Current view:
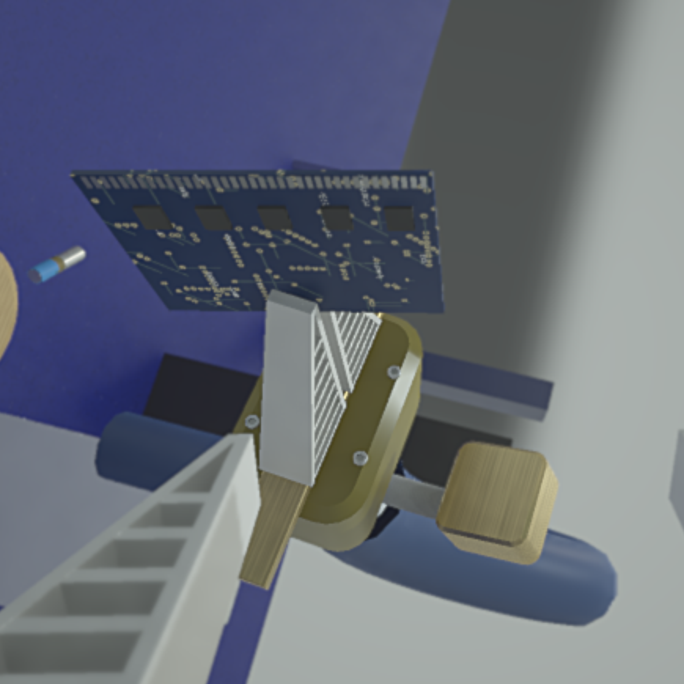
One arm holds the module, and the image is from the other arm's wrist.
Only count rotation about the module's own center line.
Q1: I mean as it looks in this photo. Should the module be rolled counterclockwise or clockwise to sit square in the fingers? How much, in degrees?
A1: 16° clockwise
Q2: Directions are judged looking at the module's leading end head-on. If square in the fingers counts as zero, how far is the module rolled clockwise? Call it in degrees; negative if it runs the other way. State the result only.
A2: -16
